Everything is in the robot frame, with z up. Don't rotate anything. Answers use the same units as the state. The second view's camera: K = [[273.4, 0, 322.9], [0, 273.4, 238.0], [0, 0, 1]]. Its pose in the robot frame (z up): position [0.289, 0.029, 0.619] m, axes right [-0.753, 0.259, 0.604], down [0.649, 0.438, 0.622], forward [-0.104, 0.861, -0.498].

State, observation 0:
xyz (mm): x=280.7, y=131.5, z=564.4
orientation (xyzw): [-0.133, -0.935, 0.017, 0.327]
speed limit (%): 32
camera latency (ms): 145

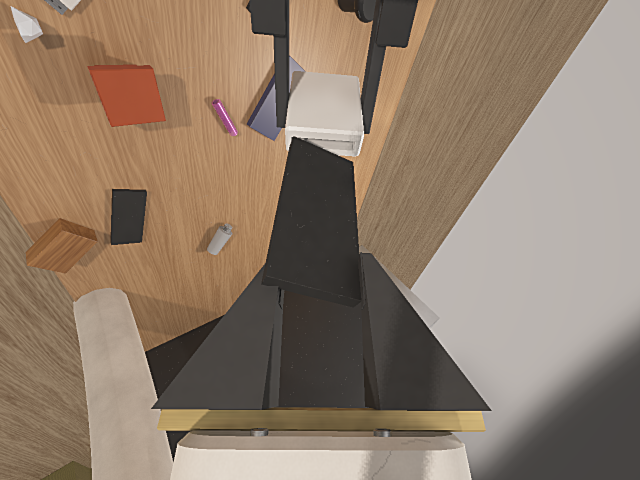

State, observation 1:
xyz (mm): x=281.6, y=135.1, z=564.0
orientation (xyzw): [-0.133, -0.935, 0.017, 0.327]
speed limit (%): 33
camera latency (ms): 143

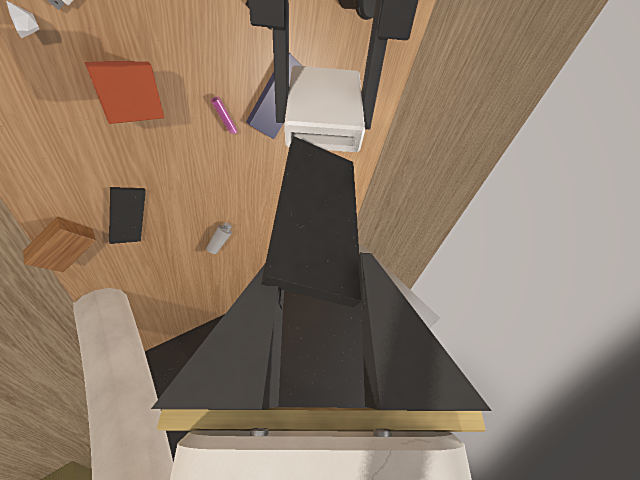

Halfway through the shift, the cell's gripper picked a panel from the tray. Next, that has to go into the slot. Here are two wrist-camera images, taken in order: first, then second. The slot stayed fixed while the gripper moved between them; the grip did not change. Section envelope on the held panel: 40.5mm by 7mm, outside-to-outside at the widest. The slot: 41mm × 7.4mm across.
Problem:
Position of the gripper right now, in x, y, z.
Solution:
x=281.6, y=135.1, z=564.0

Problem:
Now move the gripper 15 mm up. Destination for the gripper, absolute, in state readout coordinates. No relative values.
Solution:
x=281.6, y=135.1, z=579.0

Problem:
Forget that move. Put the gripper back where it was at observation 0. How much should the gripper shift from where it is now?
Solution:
x=-0.9, y=-3.6, z=0.4
